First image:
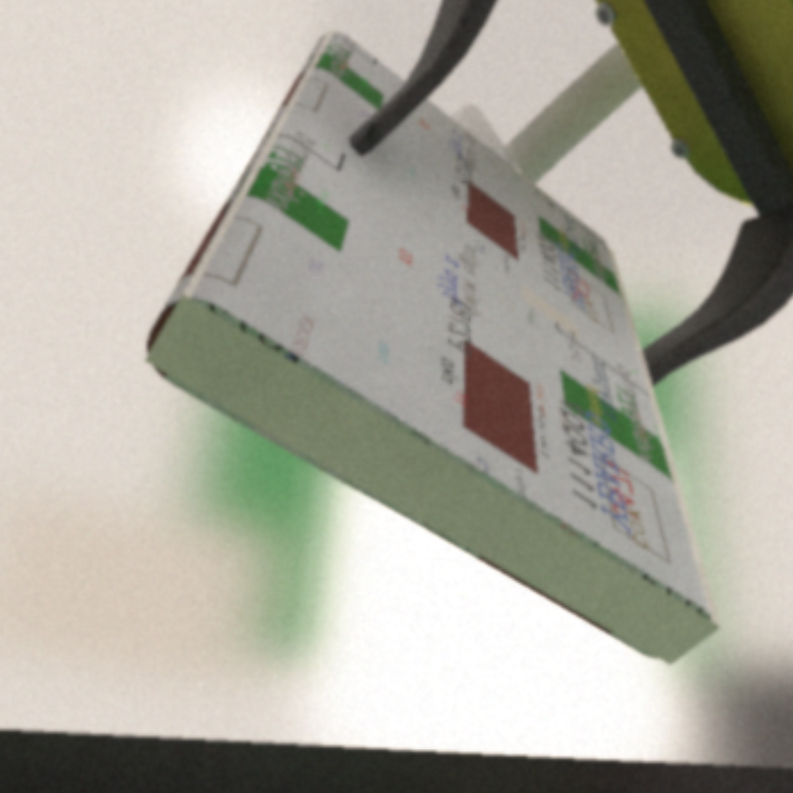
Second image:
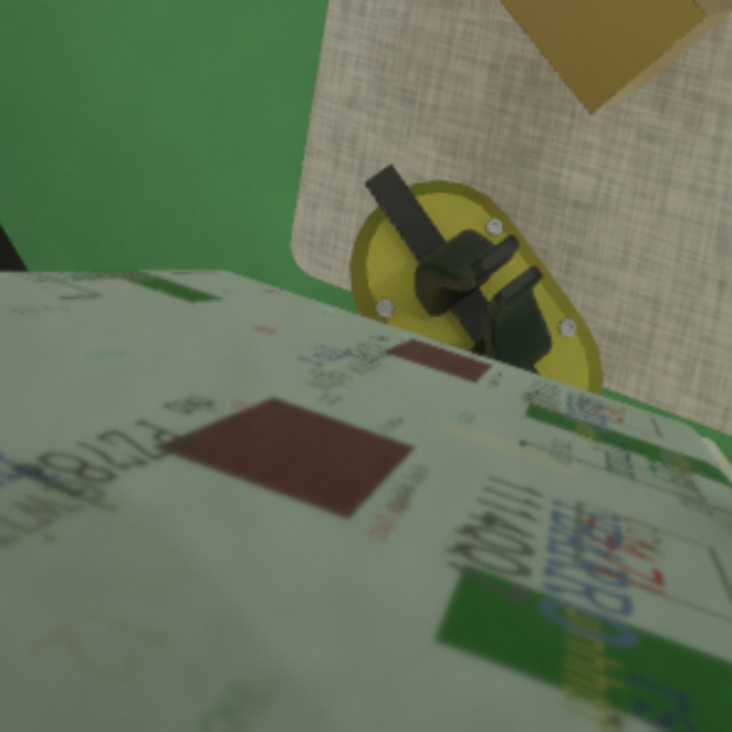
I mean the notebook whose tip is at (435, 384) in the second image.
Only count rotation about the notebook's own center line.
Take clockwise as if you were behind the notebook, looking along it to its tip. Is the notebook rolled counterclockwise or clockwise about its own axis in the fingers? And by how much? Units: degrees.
Clockwise, 17.0°
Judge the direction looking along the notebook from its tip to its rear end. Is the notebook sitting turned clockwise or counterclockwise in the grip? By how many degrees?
Counterclockwise, 17.0°
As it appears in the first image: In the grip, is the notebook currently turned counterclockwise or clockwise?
Counterclockwise
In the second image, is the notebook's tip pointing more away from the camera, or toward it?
Away
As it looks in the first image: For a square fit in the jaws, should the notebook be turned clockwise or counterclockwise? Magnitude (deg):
Clockwise, 17.0°
